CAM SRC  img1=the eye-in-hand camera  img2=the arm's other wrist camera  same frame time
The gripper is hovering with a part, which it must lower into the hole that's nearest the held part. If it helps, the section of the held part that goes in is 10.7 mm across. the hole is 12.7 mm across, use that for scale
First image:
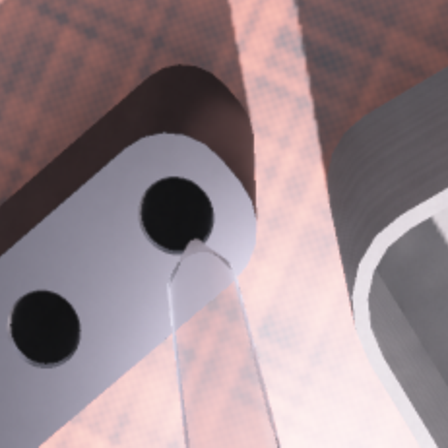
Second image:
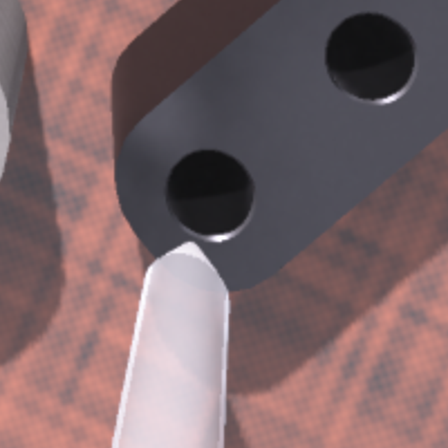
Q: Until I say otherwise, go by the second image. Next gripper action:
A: Swing the part's tail end 10.0 degrees right and 2.5 degrees farther from the camera, pivoting on its tip. Move the part 4 mm right and 1 mm closer to the camera. Then slide it straight in.
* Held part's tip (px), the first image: [195, 248]
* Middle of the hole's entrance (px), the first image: [176, 215]
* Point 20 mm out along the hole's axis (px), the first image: [164, 293]
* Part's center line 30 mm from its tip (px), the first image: [224, 405]
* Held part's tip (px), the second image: [191, 252]
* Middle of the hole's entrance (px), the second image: [210, 194]
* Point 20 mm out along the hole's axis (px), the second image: [231, 280]
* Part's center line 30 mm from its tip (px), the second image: [171, 422]
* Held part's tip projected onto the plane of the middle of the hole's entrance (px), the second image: [182, 205]
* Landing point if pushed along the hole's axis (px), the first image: [199, 206]
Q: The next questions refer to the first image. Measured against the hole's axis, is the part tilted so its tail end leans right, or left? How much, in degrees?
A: Right, 10.2 degrees
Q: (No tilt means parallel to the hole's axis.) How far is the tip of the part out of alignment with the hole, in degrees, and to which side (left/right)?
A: 10.2 degrees, left
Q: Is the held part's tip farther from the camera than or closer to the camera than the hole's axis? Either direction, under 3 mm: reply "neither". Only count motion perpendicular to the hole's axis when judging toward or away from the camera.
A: neither
